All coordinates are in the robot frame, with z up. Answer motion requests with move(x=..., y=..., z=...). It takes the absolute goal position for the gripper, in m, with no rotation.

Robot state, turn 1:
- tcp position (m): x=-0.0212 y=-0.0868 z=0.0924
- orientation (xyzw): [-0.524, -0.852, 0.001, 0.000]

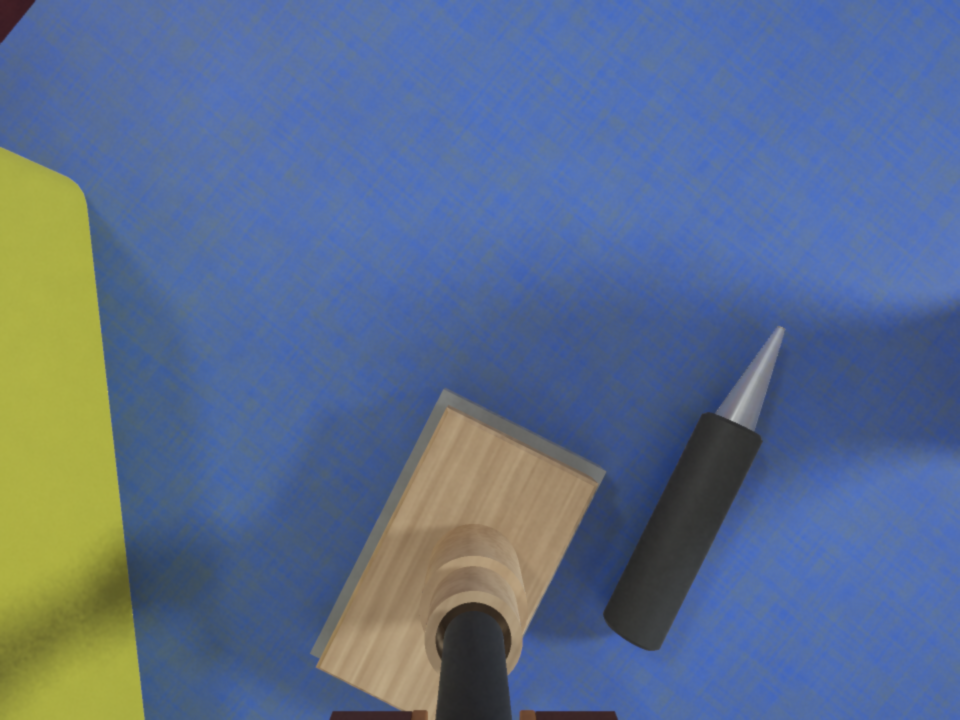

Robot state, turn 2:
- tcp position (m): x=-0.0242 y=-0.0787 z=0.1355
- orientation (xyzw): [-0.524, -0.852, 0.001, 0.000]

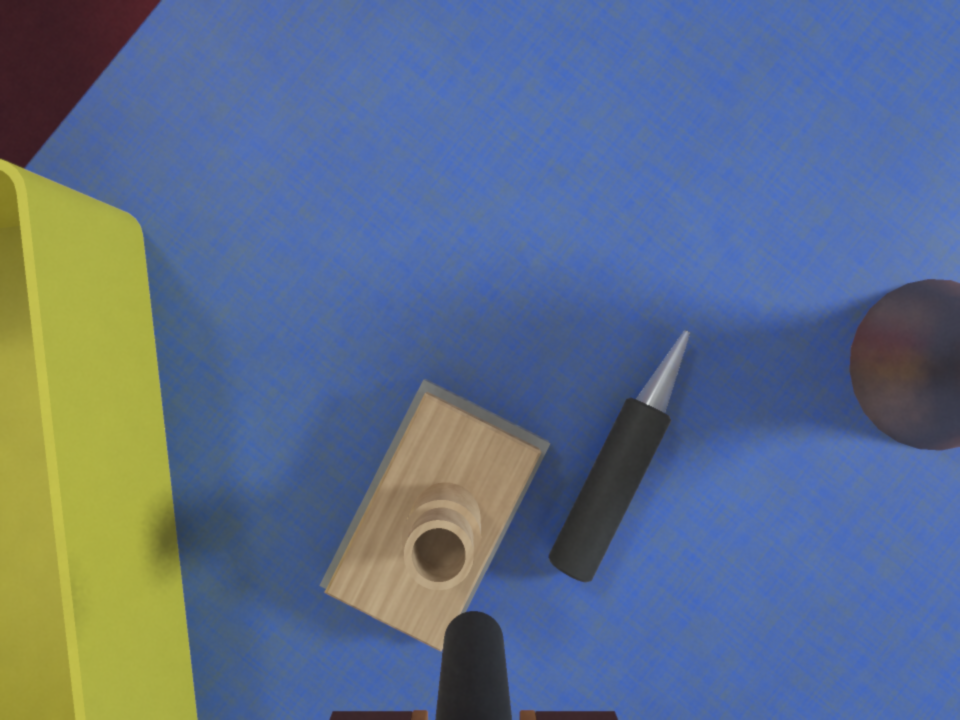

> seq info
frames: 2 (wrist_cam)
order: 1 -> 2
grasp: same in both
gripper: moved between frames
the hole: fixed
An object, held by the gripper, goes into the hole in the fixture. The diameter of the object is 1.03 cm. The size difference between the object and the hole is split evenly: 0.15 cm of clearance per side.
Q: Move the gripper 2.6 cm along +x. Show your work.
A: Now at x=-0.0242 y=-0.0787 z=0.1355
Move by x=0.0260 y=0.0000 z=0.0000
x: -0.0242 + 0.0260 = 0.0018
y: -0.0787 + 0.0000 = -0.0787
z: 0.1355 + 0.0000 = 0.1355
=> move(x=0.0018, y=-0.0787, z=0.1355)
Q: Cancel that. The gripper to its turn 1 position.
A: move(x=-0.0212, y=-0.0868, z=0.0924)
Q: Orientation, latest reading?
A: [-0.524, -0.852, 0.001, 0.000]
